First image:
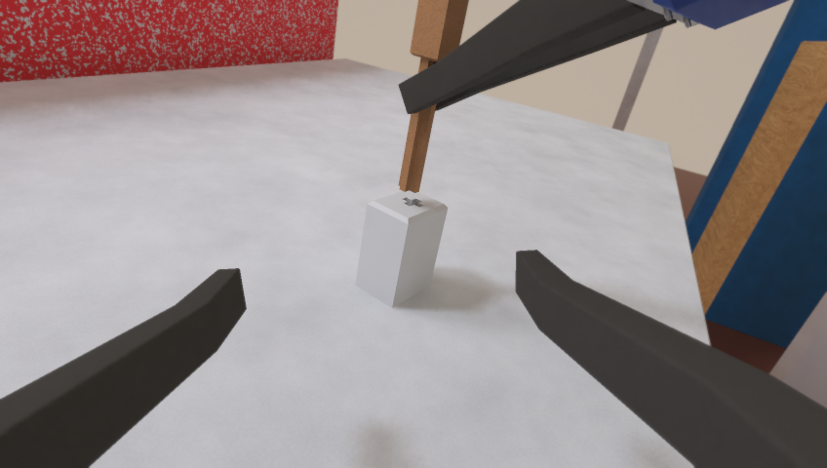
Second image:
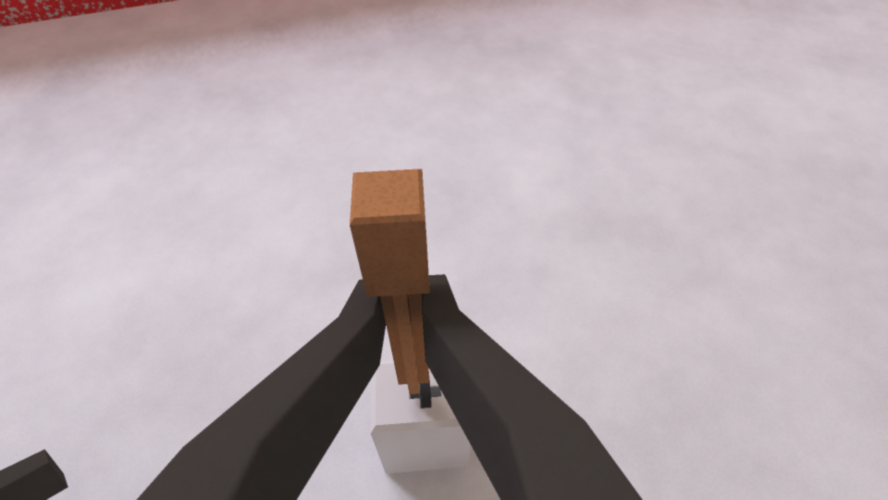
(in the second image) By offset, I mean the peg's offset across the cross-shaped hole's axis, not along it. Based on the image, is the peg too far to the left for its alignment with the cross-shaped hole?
Yes
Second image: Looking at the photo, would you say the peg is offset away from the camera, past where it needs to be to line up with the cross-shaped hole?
Yes
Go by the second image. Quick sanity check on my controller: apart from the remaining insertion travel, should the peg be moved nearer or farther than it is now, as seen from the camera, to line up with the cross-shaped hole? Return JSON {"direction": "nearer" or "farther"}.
{"direction": "nearer"}
